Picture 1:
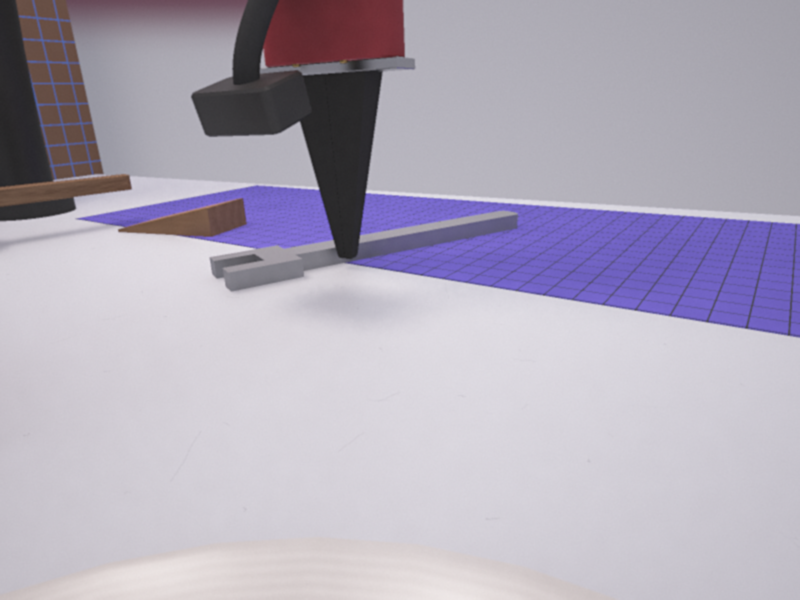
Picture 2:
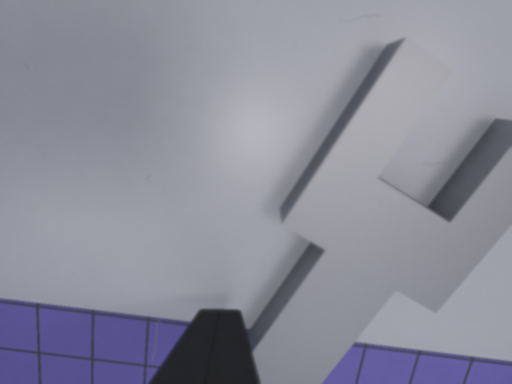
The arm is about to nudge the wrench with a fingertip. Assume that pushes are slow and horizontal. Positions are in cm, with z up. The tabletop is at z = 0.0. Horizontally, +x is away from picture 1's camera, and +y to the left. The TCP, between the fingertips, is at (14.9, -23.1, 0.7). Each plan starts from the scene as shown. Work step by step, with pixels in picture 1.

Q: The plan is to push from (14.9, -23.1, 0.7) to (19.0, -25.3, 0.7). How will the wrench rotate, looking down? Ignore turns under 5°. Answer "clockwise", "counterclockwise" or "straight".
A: Center of mass: (373, 244)
Path: (347, 257) to (380, 242)
Looking along the push, its line passes 0.2 cm right of the center of mass.
That leaves almost no lever to turn it.
Answer: straight

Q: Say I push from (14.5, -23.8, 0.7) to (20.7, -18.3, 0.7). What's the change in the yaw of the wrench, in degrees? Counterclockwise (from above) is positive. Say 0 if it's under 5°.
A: Center of mass: (373, 244)
Path: (356, 258) to (292, 239)
Looking along the push, its line passes 3.3 cm left of the center of mass.
Pushing on the left turns it clockwise.
Answer: -28
